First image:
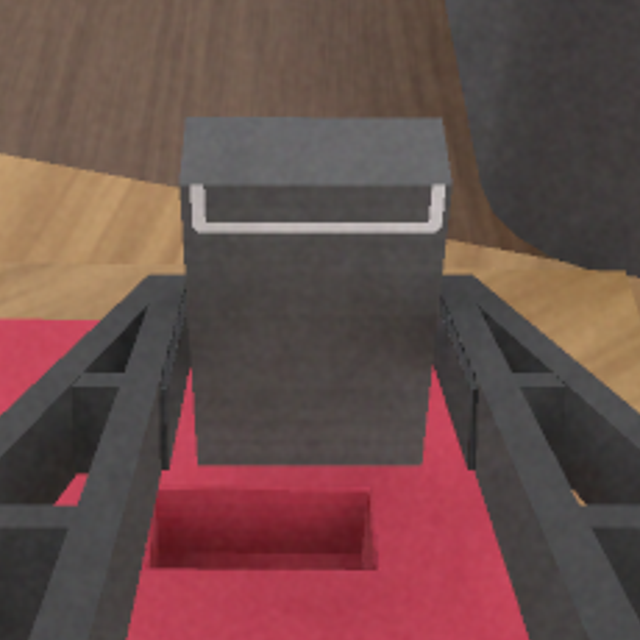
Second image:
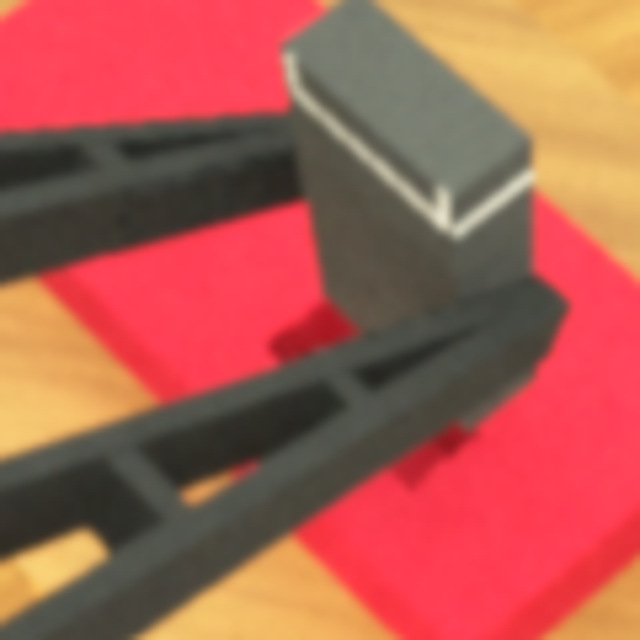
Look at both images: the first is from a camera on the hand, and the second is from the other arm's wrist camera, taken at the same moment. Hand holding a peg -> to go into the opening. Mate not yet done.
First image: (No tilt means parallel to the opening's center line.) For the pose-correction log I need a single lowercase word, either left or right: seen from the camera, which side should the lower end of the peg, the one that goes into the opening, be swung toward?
left
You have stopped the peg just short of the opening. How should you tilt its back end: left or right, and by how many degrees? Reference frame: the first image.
Right, 2°
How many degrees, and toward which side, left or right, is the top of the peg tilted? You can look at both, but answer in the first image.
2 degrees, left
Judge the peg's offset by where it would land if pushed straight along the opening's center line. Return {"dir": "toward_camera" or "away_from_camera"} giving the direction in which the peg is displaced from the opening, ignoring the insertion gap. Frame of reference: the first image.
{"dir": "away_from_camera"}
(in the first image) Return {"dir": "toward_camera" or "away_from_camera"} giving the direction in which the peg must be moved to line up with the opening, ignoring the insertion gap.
{"dir": "toward_camera"}
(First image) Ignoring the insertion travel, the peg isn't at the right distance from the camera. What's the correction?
Bring it closer to the camera.
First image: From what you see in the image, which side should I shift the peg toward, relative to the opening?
The left
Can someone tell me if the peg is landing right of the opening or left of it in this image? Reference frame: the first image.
It's landing right of it.
